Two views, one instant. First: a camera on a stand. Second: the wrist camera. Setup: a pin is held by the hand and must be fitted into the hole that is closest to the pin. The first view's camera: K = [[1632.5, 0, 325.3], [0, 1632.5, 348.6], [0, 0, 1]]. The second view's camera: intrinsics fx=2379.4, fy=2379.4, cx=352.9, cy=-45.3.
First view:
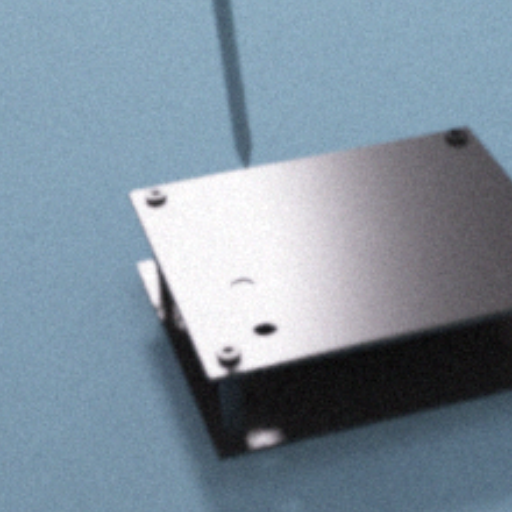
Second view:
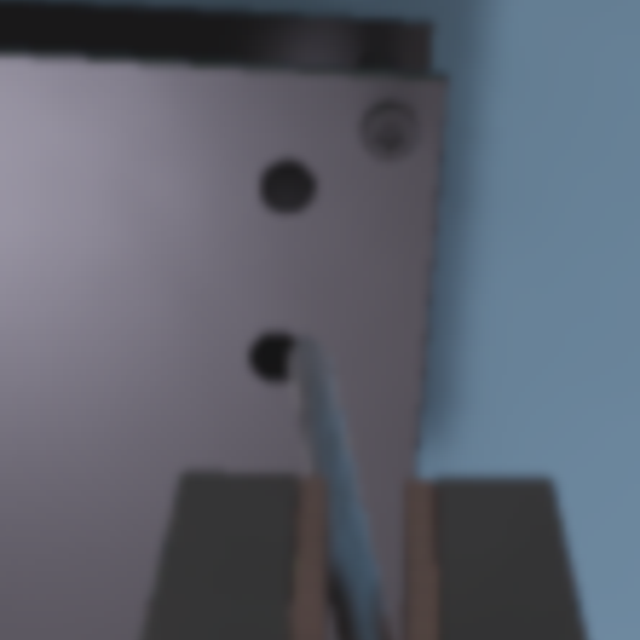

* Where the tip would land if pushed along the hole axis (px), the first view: (261, 330)
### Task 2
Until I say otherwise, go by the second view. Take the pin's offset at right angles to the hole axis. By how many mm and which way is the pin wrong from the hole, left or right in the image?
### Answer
0.9 mm right
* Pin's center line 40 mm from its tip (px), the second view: (350, 569)
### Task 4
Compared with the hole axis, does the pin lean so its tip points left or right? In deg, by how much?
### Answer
Left, 3.2°
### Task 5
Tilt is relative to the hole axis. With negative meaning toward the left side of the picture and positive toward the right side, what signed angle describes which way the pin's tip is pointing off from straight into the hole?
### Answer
-3.2°
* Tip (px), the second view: (304, 337)
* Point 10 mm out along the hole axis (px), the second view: (288, 221)
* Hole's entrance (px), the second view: (287, 186)
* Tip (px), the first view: (246, 170)
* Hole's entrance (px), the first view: (265, 329)
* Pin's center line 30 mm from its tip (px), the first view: (225, 30)
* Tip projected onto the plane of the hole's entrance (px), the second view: (296, 187)
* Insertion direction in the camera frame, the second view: [-0.04, -0.23, 0.97]
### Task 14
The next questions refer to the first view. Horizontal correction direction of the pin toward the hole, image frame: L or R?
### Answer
R
